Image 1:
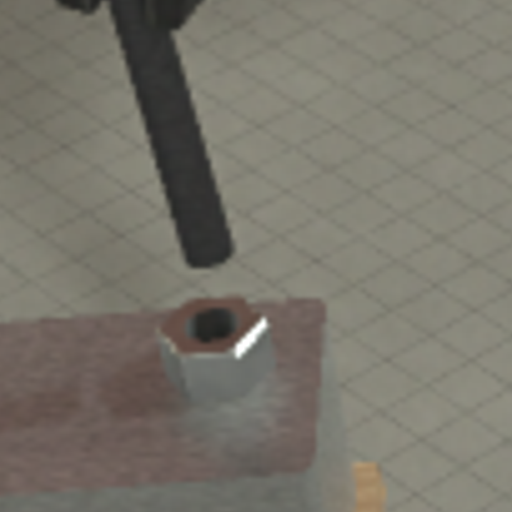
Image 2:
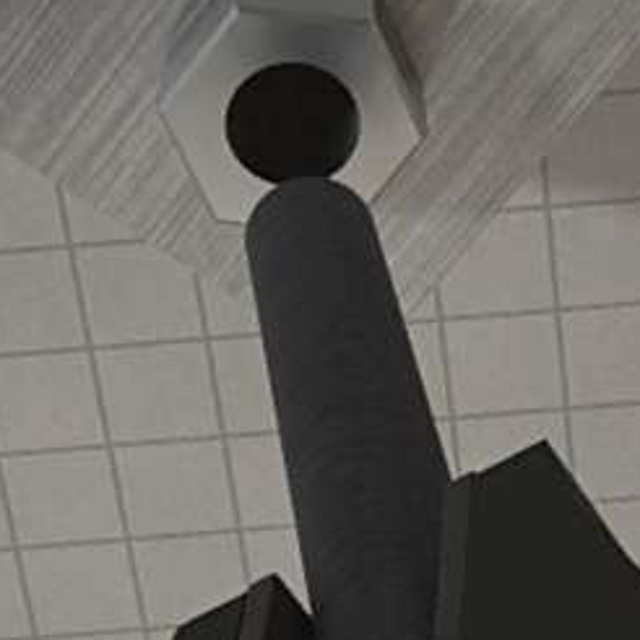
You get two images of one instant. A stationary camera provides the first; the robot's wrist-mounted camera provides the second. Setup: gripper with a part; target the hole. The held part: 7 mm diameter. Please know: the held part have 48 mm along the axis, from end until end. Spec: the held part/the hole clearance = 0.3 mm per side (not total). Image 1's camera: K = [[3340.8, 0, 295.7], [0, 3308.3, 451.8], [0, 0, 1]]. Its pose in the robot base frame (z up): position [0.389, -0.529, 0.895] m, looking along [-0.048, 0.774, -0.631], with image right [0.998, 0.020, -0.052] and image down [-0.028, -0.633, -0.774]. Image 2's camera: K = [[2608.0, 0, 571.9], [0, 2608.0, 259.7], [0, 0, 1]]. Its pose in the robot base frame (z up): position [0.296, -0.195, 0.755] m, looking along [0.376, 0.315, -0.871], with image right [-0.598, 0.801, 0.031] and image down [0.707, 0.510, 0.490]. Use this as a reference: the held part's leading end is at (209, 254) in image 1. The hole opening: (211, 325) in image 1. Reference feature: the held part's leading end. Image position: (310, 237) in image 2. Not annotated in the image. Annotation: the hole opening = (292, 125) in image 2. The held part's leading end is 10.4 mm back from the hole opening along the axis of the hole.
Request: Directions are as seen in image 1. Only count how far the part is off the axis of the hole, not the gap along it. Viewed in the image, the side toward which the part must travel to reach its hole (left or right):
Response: Left

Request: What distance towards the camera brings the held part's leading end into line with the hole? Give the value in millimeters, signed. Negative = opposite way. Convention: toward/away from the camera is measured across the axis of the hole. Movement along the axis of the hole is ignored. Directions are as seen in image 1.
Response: +1.9

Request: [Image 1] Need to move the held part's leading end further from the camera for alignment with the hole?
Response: No

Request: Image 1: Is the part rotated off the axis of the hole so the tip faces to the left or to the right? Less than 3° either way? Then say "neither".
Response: Right

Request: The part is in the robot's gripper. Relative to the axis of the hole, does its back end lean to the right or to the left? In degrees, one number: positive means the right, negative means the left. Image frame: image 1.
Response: -5

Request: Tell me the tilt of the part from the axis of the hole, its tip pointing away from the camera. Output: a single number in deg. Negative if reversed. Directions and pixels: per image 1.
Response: -4

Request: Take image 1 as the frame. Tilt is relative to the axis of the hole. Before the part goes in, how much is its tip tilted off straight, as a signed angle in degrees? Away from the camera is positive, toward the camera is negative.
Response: -4°

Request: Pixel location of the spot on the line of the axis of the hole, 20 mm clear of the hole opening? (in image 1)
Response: (188, 206)

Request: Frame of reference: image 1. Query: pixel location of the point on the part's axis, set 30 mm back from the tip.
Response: (154, 65)

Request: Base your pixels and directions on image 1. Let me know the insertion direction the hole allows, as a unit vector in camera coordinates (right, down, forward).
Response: [0.14, 0.77, 0.62]

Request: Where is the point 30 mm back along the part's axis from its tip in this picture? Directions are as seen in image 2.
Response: (373, 499)

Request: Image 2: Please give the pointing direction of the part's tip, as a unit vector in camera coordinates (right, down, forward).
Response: [-0.18, -0.39, 0.90]

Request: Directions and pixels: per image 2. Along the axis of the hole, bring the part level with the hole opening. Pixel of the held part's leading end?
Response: (311, 161)

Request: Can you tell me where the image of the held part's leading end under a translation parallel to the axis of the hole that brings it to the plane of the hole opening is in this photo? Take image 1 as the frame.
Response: (221, 314)
